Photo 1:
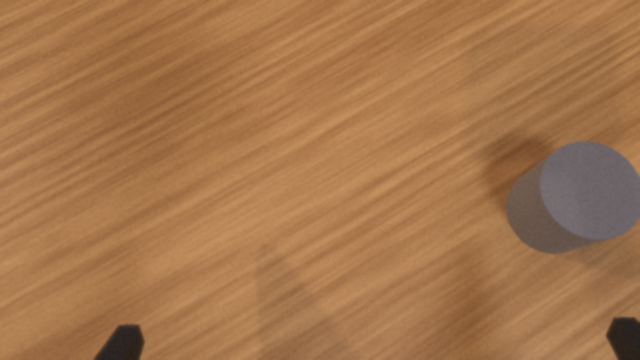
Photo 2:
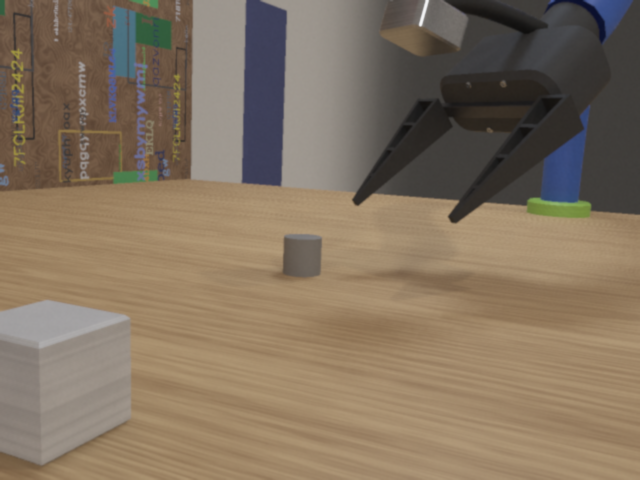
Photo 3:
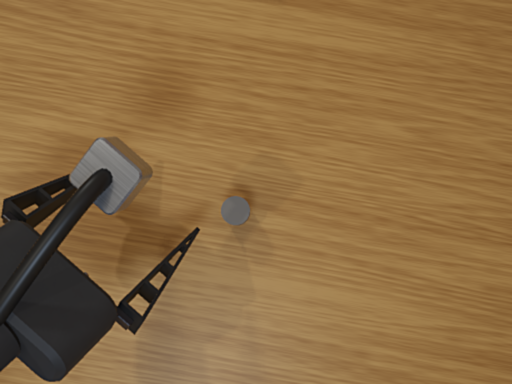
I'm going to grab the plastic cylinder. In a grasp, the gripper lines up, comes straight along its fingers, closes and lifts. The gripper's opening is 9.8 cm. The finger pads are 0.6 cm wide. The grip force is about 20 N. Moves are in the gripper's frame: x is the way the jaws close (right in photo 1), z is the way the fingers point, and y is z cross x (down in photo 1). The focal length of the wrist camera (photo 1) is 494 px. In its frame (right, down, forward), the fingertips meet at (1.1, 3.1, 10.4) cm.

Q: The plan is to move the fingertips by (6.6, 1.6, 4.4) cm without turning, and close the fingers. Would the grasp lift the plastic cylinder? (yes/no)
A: no

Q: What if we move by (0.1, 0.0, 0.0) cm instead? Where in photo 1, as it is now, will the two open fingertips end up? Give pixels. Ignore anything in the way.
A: (146, 333) and (614, 326)

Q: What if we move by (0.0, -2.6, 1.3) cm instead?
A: (133, 199) and (617, 191)
